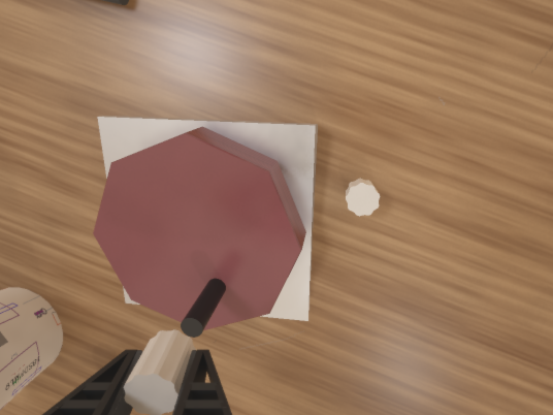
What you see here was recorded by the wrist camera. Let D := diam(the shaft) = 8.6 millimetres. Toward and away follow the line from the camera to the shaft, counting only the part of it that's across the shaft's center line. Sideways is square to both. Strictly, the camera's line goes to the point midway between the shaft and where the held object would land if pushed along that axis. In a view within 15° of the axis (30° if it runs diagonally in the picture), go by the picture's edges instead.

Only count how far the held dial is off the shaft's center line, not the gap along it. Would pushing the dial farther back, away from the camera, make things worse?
No
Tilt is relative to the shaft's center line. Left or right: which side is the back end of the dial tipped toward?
Right
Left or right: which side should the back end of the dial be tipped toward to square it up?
Left
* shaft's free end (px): x=191, y=327
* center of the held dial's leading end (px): x=172, y=348
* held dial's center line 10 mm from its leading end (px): x=160, y=375
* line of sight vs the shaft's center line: 45 degrees
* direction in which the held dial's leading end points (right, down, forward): [0.00, -0.31, 0.95]
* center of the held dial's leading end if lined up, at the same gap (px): x=162, y=376
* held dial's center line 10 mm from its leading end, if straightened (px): x=156, y=375
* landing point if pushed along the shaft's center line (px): x=201, y=303
